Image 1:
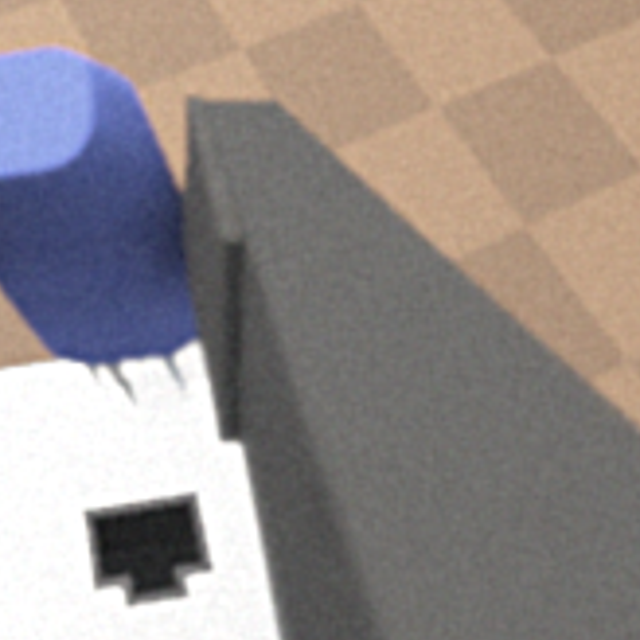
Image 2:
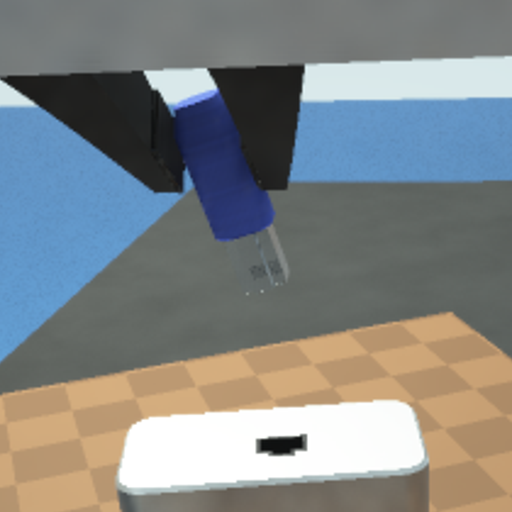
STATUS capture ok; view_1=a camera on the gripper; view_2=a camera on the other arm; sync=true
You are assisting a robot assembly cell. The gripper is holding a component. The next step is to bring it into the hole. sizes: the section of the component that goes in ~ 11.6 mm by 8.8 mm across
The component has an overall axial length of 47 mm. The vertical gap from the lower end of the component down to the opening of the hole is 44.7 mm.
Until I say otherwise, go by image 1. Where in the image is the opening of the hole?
(146, 539)
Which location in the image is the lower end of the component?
(160, 350)
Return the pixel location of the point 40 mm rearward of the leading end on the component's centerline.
(42, 156)
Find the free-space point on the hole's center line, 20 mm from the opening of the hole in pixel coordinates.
(154, 479)
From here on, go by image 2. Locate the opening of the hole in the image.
(281, 444)
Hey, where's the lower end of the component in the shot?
(267, 283)
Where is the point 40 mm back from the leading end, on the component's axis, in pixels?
(207, 127)
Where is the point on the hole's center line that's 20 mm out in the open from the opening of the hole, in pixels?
(275, 377)
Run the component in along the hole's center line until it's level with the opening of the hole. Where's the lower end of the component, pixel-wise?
(281, 438)
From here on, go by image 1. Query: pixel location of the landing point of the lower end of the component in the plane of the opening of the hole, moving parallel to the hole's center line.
(142, 509)
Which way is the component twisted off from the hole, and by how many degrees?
Clockwise, 8°
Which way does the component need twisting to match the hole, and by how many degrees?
Counterclockwise, 8°
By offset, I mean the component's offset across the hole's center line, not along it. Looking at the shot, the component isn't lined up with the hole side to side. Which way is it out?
Left
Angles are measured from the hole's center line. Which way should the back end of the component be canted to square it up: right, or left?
It should be canted right.
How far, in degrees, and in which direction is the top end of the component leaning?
14° to the left
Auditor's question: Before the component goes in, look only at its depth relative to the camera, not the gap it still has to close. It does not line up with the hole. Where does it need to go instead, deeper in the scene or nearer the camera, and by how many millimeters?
Nearer the camera, 3.2 mm
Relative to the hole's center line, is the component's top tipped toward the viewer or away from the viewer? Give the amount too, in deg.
Toward, 6°
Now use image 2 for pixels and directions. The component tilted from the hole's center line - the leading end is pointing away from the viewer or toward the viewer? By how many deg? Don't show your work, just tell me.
Away, 1°
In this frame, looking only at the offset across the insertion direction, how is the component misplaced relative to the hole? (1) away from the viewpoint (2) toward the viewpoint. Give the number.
1
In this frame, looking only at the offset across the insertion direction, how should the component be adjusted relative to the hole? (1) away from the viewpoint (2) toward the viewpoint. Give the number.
2
